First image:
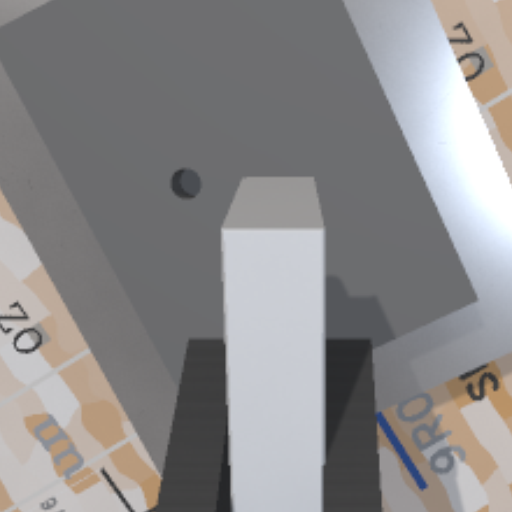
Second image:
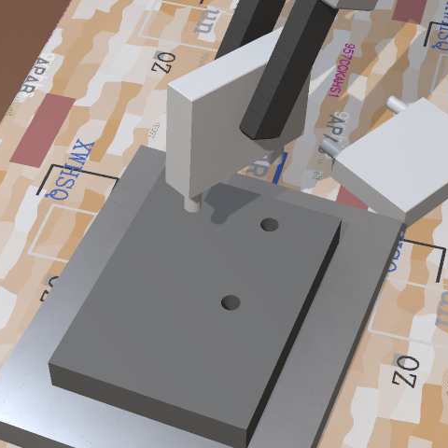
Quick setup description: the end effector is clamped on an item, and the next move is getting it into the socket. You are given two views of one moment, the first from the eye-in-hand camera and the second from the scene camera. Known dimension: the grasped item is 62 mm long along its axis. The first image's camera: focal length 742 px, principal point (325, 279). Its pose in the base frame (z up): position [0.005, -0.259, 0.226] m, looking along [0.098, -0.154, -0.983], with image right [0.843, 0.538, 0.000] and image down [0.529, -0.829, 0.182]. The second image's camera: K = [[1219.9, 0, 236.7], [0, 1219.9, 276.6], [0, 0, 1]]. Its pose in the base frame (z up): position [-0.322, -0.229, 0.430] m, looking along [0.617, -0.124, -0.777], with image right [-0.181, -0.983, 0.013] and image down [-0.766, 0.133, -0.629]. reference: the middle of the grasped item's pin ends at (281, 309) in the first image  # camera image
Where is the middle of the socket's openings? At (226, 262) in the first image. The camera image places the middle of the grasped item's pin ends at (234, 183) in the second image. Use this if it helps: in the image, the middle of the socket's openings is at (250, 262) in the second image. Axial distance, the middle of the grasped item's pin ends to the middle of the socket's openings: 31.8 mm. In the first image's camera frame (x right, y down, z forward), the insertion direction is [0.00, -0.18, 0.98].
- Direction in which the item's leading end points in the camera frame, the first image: [-0.05, -0.28, 0.96]
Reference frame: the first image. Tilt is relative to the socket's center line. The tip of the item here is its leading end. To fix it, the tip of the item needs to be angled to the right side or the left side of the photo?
It needs to be angled to the right side.
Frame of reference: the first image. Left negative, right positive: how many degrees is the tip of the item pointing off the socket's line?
-3°
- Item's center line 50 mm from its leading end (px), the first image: (277, 408)
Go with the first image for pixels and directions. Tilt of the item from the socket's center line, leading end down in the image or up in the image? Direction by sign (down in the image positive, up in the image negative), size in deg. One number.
-6
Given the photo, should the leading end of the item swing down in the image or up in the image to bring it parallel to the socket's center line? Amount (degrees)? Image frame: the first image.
Down, 6 deg
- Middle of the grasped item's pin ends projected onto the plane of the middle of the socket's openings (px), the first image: (288, 282)
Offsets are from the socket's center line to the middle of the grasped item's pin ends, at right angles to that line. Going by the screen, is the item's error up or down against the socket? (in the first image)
The error is down on the screen.
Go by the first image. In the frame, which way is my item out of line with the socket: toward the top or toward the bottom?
bottom
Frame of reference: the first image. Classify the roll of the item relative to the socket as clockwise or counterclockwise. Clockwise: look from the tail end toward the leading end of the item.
Clockwise
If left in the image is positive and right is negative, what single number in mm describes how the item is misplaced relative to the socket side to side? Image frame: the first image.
-16.4 mm
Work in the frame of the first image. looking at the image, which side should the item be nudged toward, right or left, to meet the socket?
left
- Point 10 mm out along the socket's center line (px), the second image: (251, 247)
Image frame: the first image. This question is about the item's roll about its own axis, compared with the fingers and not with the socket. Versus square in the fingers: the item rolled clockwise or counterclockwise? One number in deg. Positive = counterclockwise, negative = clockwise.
0
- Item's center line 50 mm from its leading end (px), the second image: (241, 84)
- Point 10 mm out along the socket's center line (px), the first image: (221, 269)
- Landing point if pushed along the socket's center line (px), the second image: (233, 234)
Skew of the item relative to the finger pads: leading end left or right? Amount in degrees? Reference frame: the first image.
Left, 3 deg
